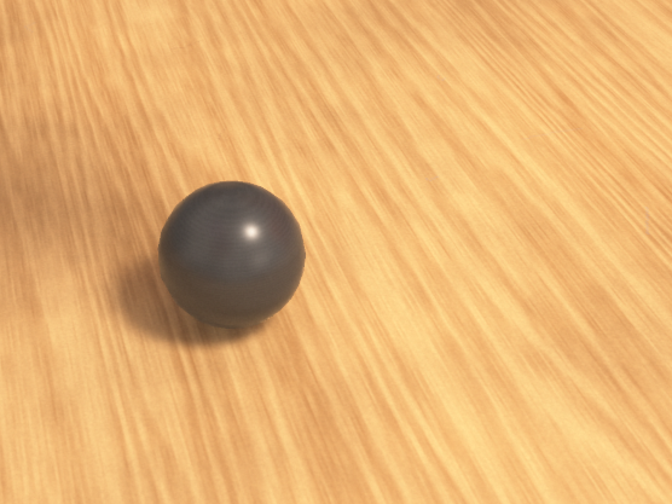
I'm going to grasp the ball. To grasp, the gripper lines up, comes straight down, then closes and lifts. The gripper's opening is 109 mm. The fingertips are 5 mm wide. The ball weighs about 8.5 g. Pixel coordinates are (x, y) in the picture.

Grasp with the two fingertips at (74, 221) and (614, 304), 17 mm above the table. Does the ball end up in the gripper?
Yes
